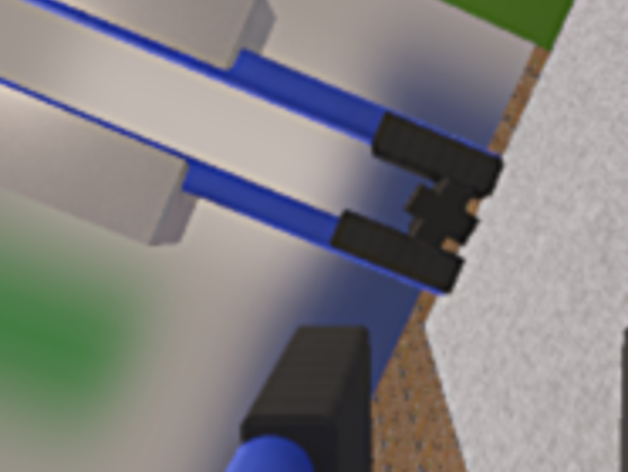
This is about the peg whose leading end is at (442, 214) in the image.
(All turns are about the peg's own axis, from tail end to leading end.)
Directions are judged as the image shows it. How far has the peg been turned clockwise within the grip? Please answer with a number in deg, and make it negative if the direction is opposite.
9.4
